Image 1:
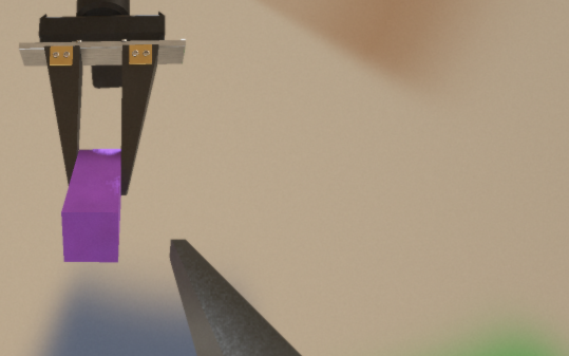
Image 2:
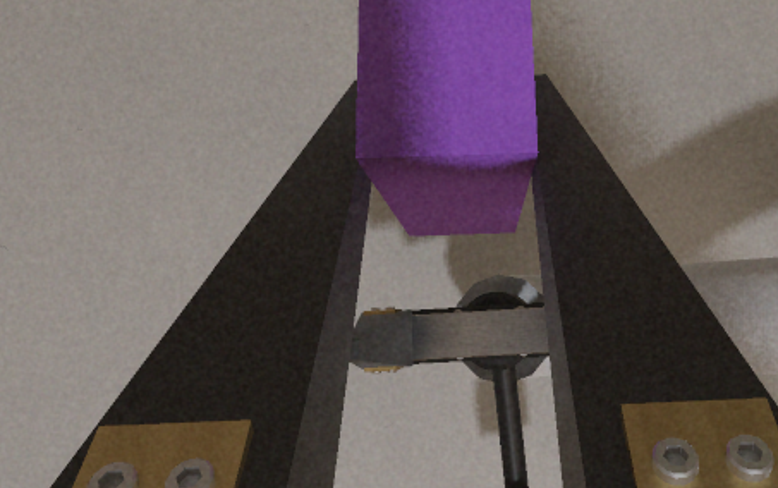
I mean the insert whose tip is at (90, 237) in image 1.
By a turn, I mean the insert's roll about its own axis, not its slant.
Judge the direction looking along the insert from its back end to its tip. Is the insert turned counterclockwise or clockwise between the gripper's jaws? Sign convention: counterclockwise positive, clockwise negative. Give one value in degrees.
0

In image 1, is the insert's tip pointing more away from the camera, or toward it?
toward
